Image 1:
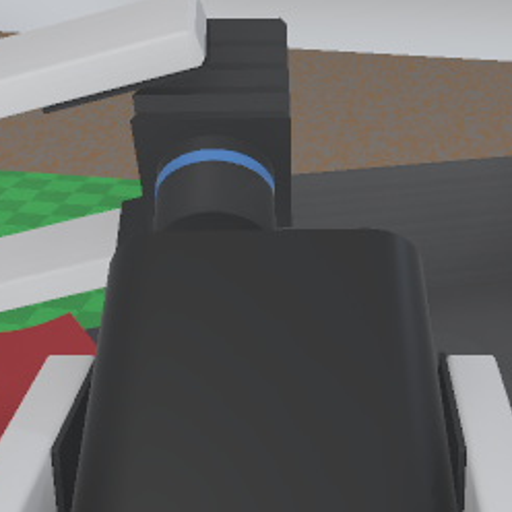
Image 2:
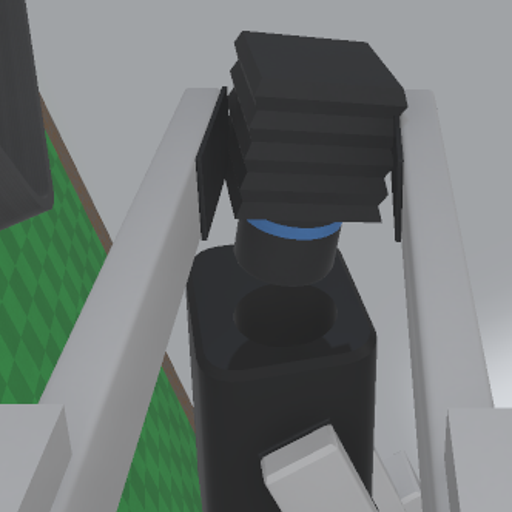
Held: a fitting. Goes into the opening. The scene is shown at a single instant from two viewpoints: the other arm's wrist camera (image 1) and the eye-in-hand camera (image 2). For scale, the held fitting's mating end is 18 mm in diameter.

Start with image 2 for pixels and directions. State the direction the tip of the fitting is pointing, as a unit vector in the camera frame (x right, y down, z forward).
[-0.18, 0.92, 0.34]
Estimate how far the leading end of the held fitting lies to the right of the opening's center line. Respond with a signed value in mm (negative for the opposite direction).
-0.3
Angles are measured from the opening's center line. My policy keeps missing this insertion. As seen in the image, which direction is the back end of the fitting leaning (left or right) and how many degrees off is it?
Right, 10 degrees
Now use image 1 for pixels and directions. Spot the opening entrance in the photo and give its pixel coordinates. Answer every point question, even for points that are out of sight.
(225, 310)
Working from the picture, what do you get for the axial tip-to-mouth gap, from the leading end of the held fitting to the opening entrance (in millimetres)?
13.4 mm
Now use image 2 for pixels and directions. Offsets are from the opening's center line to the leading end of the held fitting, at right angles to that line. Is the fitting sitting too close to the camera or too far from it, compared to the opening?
Too close
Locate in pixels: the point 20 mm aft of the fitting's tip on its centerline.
(301, 158)
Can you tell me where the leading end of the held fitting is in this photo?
(283, 258)
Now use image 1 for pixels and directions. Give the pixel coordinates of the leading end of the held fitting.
(214, 250)
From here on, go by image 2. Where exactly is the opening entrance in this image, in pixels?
(285, 312)
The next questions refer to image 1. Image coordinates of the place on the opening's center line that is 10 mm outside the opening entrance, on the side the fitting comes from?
(227, 262)
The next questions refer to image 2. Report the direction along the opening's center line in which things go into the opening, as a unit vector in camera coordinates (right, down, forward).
[-0.02, 0.93, 0.37]
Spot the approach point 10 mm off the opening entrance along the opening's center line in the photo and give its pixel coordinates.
(285, 267)
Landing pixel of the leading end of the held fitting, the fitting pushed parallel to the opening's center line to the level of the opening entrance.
(284, 319)
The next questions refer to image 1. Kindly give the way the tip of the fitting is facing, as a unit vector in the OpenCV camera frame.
[0.05, 0.80, -0.59]
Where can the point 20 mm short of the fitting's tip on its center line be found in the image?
(216, 152)
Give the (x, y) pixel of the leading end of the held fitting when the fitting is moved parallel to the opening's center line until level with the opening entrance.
(211, 313)
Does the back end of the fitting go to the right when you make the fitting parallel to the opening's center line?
yes
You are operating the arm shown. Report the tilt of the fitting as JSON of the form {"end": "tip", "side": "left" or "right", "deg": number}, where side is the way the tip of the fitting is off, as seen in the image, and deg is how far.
{"end": "tip", "side": "right", "deg": 2}
